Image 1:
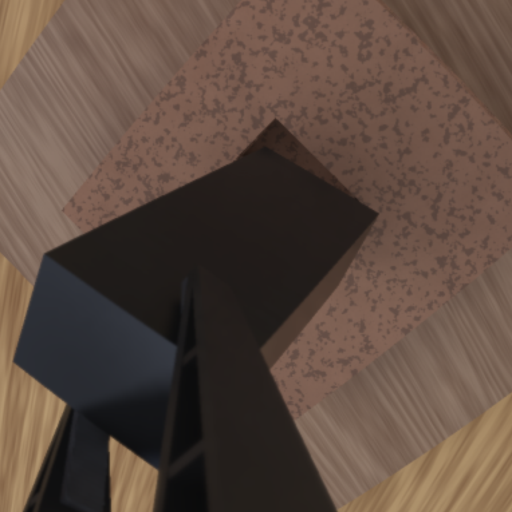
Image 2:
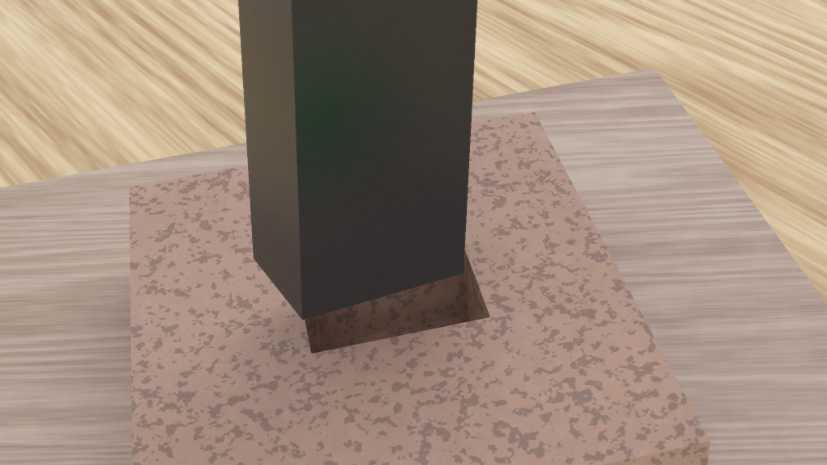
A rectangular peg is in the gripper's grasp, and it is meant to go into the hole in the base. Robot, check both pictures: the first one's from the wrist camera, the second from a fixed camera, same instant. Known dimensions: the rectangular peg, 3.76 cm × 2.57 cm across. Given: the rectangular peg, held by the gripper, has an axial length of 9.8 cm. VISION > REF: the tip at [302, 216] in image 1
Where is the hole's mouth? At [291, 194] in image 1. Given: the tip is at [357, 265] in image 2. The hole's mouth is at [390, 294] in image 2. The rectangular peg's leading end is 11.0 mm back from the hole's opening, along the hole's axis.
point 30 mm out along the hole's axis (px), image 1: [270, 225]
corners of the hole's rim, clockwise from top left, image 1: [275, 117], [368, 210], [306, 267], [216, 179]
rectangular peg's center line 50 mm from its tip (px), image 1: [229, 276]
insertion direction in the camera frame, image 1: [0.26, -0.32, 0.91]
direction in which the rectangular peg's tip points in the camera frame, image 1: [0.41, -0.28, 0.87]
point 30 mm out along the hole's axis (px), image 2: [375, 185]
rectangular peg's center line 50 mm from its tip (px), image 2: [356, 48]
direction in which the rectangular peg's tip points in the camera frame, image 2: [-0.02, 0.85, 0.52]
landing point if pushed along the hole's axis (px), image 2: [363, 304]
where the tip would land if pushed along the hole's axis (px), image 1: [308, 205]
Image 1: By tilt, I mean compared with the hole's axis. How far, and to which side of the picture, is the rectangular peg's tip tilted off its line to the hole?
9.4° to the right
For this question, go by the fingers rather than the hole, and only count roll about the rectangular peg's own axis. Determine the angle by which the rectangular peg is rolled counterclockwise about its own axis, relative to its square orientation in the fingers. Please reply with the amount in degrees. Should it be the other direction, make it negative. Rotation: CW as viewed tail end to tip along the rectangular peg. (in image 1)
16.0
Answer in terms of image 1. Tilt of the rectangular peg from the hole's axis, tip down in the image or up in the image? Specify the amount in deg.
down, 1.0°
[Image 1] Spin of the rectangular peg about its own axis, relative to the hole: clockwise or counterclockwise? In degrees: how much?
counterclockwise, 17.9°
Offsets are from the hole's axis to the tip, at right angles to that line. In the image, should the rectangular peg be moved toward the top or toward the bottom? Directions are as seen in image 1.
Top
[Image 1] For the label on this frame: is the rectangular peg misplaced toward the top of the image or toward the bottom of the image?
Bottom
